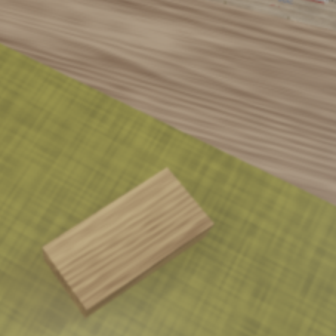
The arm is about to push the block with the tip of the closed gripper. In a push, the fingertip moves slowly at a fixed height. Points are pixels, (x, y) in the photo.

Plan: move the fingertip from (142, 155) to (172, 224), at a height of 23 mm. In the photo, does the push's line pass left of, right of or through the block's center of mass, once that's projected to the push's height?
Right of it

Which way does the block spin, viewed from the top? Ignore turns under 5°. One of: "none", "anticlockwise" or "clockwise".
clockwise
